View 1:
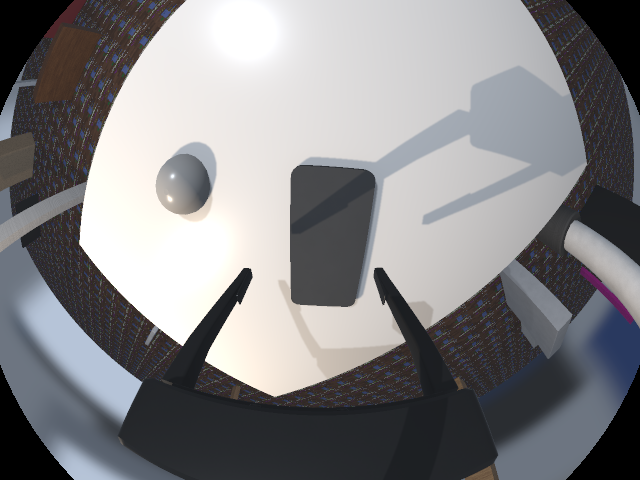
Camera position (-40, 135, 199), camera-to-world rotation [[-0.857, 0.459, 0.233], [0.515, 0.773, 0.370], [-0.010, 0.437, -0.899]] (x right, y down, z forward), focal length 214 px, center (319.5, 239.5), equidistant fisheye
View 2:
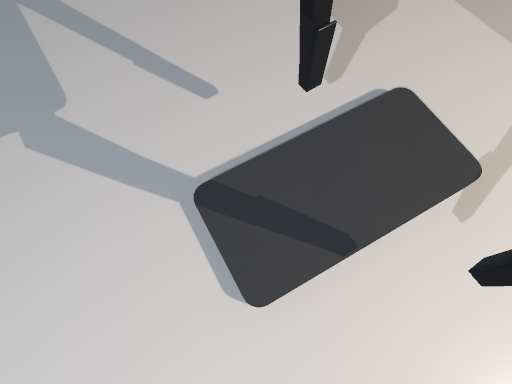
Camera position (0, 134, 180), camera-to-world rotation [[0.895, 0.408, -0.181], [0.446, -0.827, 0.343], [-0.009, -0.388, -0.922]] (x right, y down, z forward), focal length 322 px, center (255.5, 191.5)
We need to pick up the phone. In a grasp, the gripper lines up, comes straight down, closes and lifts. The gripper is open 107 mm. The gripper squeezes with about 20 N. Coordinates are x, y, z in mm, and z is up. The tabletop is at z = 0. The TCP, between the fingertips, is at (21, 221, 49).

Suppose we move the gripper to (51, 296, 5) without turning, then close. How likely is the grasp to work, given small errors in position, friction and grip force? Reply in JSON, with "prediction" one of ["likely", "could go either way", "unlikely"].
{"prediction": "unlikely"}
